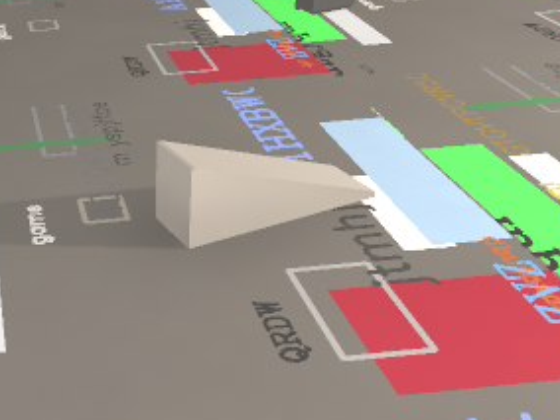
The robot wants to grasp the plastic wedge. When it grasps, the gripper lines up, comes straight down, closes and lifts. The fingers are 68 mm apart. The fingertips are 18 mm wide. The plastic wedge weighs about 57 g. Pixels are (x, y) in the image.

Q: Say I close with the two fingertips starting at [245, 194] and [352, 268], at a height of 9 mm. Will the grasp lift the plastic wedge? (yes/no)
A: no
